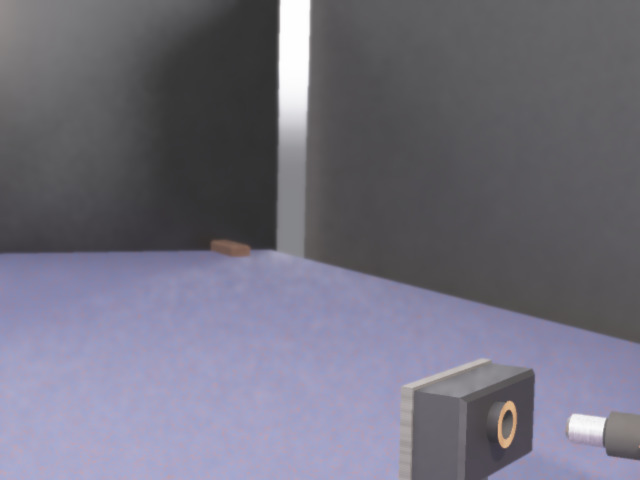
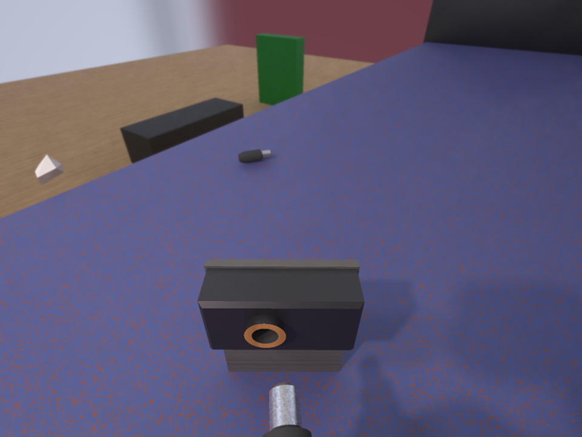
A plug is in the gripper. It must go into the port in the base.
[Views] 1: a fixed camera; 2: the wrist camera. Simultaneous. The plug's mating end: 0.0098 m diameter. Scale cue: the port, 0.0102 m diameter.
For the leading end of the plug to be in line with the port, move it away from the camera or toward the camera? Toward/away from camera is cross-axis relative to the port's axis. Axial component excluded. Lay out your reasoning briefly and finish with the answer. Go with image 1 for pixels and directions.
Image 1: tip at (568, 427), port at (507, 424)
Image 2: tip at (283, 387), port at (265, 336)
Let g be the gap along the axis, d the offset away from image 1's camera, and s the offset downward in image 1
s ≈ -2.1 mm
In image 1 it looks 20.0 mm out along the axis: 0.93 g + 0.37 d = 20.0
In image 2 it looks 7.4 mm across the axis (right is positive): 0.99 d - 0.17 s = 7.4
Solving: g = 18.7 mm, d = 7.1 mm
=> Toward
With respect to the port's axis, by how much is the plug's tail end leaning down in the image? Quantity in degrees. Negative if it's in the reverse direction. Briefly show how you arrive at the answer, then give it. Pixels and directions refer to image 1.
Tip at (568, 427)
20 mm back along its center line: (629, 436)
If it were straight, that would be at (627, 437)
The difference has a component of 1.6 px up in the image
At about 3.11 px/mm, that's 1.6 / 3.11 = 0.5 mm
Its tail end leans asin(0.5 / 20) = 1° that way, so its tip points down in the image
=> -1
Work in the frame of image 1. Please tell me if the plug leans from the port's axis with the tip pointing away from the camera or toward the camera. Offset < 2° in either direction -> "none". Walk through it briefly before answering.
Tip at (568, 427)
20 mm back along its center line: (629, 436)
If it were straight, that would be at (627, 437)
The difference has a component of 1.3 px away from the camera
At about 0.88 px/mm, that's 1.3 / 0.88 = 1.5 mm
Its tail end leans asin(1.5 / 20) = 4° that way, so its tip points toward the camera
=> Toward
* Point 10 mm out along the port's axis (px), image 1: (535, 429)
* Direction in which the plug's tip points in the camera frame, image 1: [-0.88, -0.05, 0.48]
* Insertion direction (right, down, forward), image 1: [-0.84, -0.06, 0.55]
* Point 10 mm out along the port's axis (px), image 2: (263, 362)
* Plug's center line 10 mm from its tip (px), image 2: (285, 421)
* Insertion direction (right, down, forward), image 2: [0.00, -0.60, 0.80]
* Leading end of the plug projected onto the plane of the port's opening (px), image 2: (284, 335)
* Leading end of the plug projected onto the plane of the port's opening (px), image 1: (515, 419)
